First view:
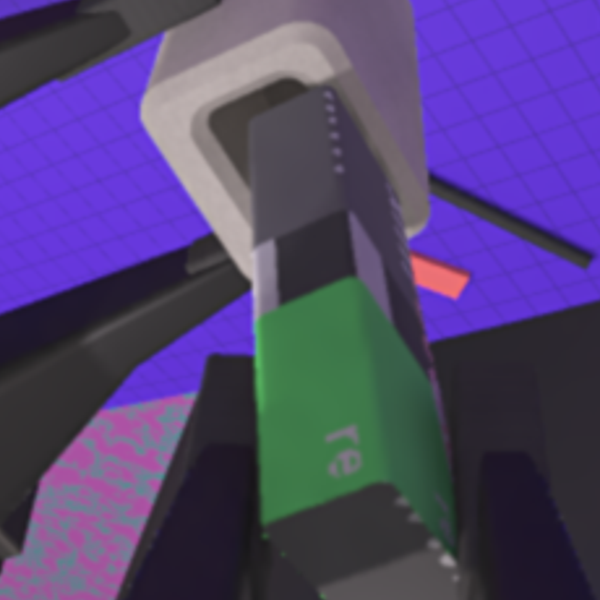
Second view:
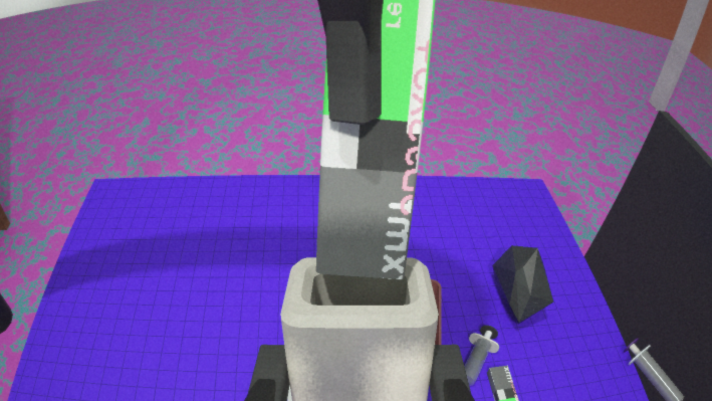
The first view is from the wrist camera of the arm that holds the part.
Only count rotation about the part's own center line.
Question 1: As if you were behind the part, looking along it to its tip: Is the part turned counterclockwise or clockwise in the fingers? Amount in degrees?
27° counterclockwise
